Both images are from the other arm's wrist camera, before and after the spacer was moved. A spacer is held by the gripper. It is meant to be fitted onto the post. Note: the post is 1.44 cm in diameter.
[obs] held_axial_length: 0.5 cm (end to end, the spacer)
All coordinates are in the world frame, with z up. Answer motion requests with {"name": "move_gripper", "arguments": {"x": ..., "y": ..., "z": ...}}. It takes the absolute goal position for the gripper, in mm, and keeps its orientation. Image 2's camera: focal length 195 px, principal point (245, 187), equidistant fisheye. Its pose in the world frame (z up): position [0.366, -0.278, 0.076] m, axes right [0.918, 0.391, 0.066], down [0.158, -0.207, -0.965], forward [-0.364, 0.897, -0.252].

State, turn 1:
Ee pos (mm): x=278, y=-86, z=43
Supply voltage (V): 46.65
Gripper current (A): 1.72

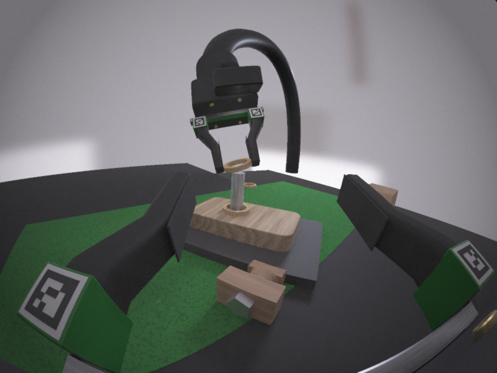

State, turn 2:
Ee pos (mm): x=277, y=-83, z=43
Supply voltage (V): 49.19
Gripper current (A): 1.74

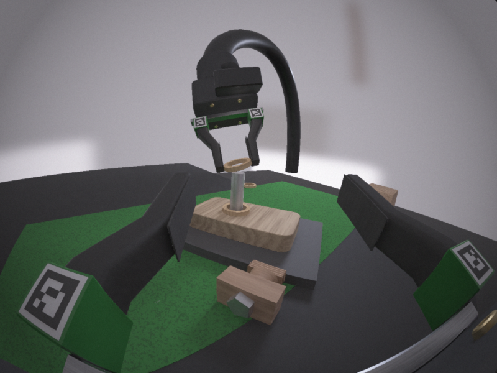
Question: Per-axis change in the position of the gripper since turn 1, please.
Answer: x=-1, y=3, z=0
